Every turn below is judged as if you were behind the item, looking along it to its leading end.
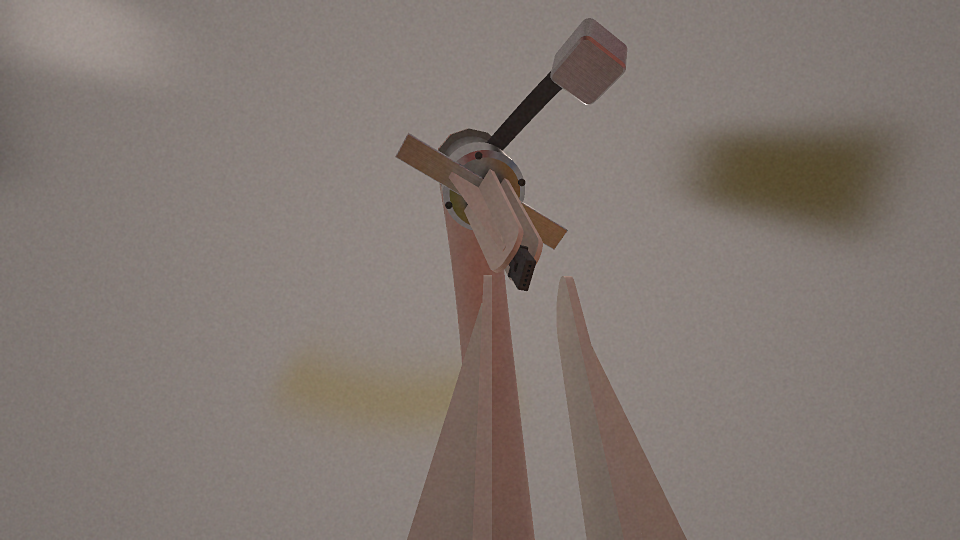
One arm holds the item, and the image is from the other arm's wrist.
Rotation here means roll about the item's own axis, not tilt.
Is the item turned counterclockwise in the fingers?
no
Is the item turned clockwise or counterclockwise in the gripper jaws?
clockwise
